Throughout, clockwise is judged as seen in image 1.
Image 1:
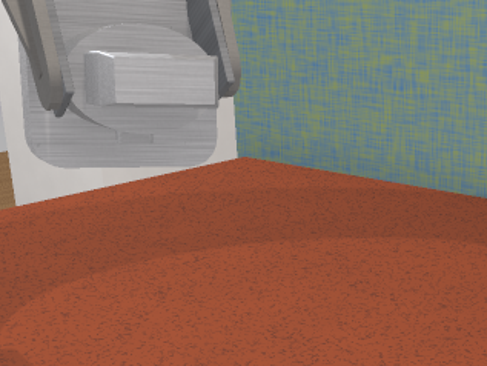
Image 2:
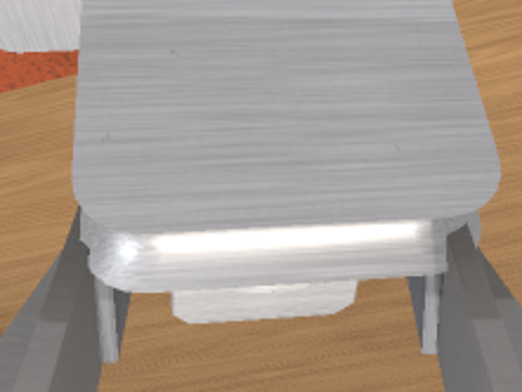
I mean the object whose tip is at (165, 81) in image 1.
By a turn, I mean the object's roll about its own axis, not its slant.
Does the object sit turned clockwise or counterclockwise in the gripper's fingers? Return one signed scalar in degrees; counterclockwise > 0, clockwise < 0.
-5

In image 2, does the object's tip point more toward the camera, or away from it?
Away
